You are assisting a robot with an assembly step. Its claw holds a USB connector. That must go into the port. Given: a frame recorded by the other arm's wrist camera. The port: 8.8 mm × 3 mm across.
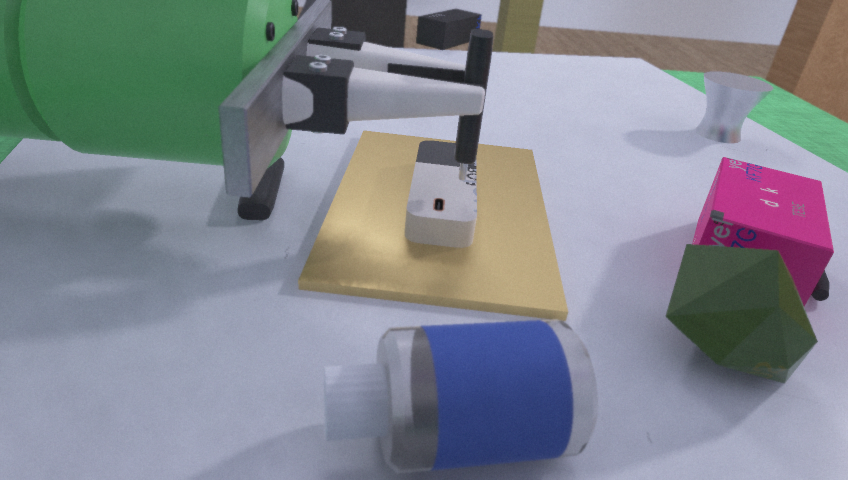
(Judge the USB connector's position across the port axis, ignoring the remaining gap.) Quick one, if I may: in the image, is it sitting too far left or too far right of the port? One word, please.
right
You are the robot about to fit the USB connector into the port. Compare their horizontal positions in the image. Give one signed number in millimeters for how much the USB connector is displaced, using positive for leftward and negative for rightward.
-7 mm
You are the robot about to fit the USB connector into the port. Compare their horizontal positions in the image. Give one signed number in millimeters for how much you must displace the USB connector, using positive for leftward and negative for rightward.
+7 mm
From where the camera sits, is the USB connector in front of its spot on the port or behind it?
behind
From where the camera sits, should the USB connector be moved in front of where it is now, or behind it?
in front
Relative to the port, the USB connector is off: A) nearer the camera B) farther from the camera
B
